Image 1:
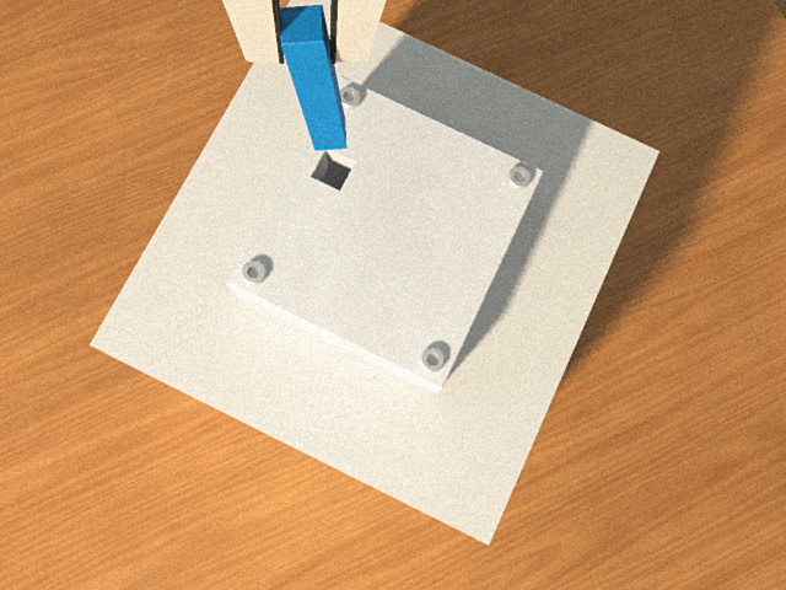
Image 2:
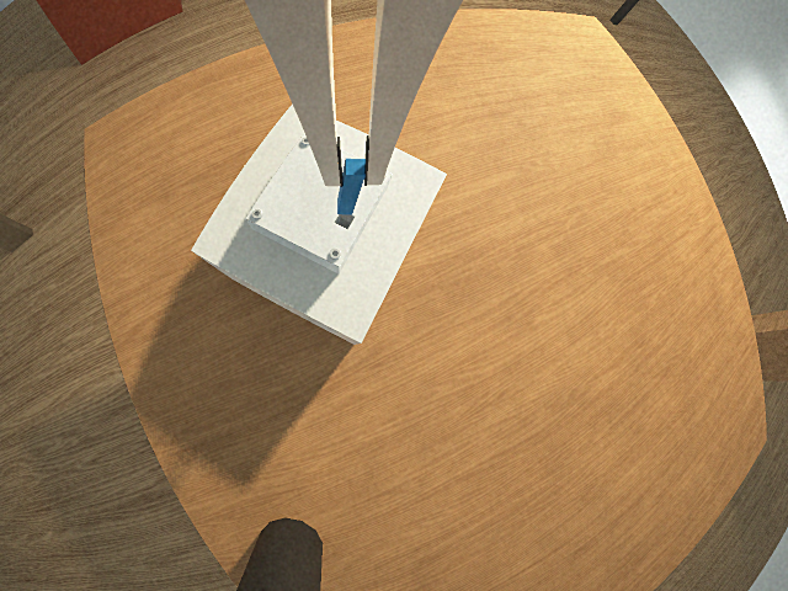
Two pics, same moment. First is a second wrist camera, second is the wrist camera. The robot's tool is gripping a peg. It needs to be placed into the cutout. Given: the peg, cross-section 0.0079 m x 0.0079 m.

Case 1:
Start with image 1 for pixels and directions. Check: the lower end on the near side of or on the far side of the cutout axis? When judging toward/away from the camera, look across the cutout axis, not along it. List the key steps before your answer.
Image 1: lower end at [330, 135], cutout at [332, 169]
Image 2: lower end at [344, 207], cutout at [344, 219]
Let g be the gap along the axis, d the offset away from image 1's camera, and s the offset to the right in image 1
s ≈ 0.3 mm
In image 1 it looks 8.3 mm out along the axis: 0.37 g + 0.93 d = 8.3
In image 2 it looks 6.3 mm out along the axis: 0.36 g - 0.93 d - 0.12 s = 6.3
Solving: g = 20.0 mm, d = 0.9 mm
Final answer: far side
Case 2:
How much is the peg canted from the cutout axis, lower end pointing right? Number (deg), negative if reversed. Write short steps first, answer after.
Lower end at [330, 135]
30 mm back along its center line: [313, 70]
If it were straight, that would be at [323, 74]
The difference has a component of 9.5 px left
At about 4.9 px/mm, that's 9.5 / 4.9 = 1.9 mm
Its top leans asin(1.9 / 30) = 4° that way, so its lower end points right
Final answer: 4
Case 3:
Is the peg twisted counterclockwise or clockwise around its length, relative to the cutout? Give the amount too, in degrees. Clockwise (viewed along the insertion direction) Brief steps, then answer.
Across its lower end, its midline runs from [314, 136] to [346, 134]
Matched to the cutout, that would run from [316, 129] to [344, 141]
So it's rolled about 29° counterclockwise
Final answer: 29 deg counterclockwise
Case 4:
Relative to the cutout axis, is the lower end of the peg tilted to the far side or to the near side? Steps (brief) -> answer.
Lower end at [330, 135]
30 mm back along its center line: [313, 70]
If it were straight, that would be at [323, 74]
The difference has a component of 5.0 px to the far side
At about 4.5 px/mm, that's 5.0 / 4.5 = 1.1 mm
Its top leans asin(1.1 / 30) = 2° that way, so its lower end points to the near side
Final answer: near side
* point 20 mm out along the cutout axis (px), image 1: [329, 139]
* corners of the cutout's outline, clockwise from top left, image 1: [325, 149], [354, 162], [340, 190], [311, 176]
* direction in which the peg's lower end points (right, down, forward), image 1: [0.03, 0.23, 0.97]
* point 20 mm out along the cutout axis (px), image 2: [345, 206]
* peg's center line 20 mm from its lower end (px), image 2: [348, 192]
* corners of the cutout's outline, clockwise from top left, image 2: [341, 210], [354, 216], [347, 229], [333, 222]
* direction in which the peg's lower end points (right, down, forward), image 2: [-0.22, 0.12, 0.97]
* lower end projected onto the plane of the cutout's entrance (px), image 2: [343, 221]
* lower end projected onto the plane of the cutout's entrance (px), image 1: [333, 166]
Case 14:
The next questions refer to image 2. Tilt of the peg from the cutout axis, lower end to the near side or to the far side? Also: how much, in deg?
2 deg to the far side
